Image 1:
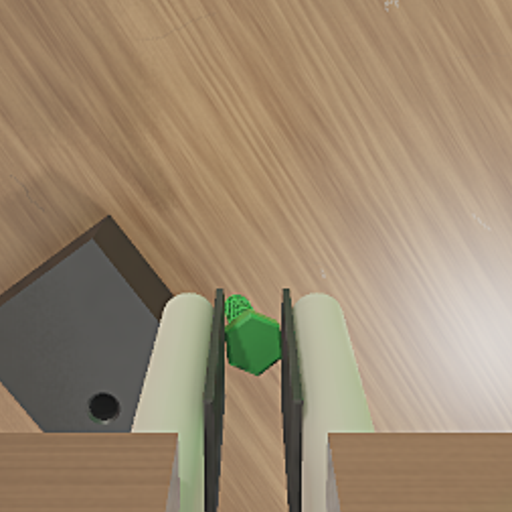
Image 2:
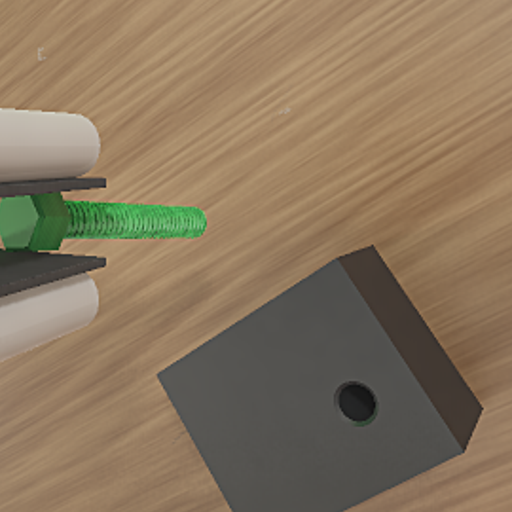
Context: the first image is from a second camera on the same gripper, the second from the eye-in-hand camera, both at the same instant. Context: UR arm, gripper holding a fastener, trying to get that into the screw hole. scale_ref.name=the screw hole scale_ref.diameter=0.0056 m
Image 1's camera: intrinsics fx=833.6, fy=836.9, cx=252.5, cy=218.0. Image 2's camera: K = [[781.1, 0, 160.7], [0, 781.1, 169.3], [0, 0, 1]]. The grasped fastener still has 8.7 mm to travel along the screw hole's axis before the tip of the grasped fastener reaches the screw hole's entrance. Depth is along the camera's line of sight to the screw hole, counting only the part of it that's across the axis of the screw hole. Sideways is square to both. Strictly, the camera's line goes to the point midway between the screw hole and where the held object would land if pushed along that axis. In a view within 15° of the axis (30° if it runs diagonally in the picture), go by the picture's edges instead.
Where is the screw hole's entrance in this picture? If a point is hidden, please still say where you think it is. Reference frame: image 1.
[103, 408]
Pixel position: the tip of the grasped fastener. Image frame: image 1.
[236, 307]
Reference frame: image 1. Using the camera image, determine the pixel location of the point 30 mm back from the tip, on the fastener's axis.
[251, 337]
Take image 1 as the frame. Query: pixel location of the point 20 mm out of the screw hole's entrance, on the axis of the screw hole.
[85, 458]
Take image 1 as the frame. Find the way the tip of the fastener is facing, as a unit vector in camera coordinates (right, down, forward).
[-0.09, -0.04, 1.00]
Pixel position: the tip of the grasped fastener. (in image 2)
[194, 222]
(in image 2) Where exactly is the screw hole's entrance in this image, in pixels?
[355, 403]
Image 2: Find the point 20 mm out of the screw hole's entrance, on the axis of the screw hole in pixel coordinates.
[314, 445]
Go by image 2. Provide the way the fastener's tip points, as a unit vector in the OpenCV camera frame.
[0.62, 0.07, 0.79]
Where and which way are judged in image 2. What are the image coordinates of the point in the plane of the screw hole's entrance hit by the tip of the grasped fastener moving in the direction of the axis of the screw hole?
[218, 219]
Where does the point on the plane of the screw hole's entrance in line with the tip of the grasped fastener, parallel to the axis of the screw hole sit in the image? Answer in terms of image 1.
[236, 293]
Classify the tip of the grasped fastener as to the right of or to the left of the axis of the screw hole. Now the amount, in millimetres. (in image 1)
Right, 21.1 mm
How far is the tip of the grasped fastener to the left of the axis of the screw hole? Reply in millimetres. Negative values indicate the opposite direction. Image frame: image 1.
-21.1
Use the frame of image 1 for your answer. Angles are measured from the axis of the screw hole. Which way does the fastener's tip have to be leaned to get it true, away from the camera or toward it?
Toward
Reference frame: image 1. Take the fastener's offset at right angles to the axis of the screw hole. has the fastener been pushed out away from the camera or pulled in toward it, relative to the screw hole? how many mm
pulled in toward the camera, 28.3 mm
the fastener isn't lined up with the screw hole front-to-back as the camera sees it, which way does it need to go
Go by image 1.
back, away from the camera
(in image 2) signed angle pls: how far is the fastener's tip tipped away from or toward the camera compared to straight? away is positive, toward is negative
-7°
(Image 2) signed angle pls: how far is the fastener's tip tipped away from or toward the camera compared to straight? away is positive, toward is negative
-7°
